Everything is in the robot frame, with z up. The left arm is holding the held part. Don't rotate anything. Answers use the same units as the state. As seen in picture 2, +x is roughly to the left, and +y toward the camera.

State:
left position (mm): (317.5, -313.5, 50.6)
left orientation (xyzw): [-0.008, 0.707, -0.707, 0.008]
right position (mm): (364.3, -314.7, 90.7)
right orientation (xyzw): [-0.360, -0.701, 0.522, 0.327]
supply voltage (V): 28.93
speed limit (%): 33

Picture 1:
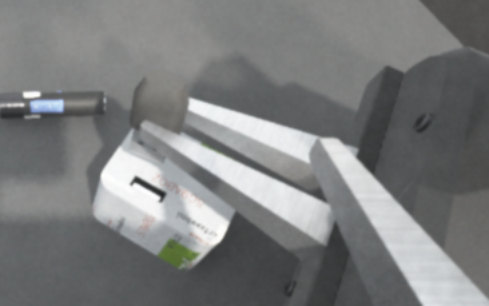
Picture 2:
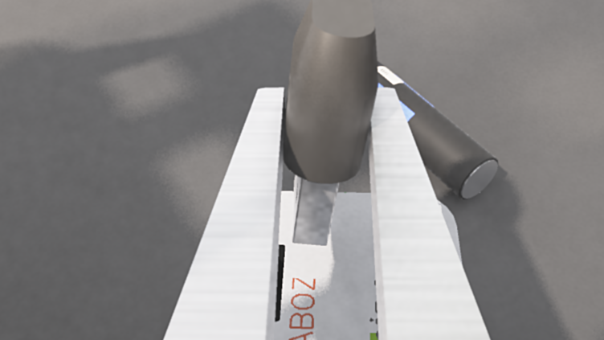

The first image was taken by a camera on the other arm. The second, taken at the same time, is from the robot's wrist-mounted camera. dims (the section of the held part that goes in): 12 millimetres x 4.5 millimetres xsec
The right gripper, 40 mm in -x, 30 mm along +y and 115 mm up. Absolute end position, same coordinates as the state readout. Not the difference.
(324.3, -284.7, 205.7)
